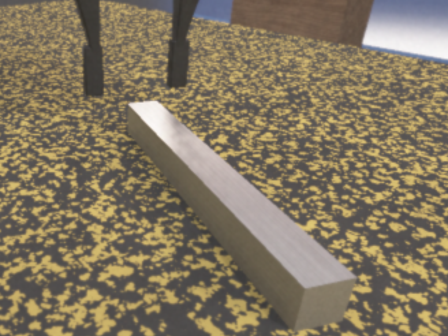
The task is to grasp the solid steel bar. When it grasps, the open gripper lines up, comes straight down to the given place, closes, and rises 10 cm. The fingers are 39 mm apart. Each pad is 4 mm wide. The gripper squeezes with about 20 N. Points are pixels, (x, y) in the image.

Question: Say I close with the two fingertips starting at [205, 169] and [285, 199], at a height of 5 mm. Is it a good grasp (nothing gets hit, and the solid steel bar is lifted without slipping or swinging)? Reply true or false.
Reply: false
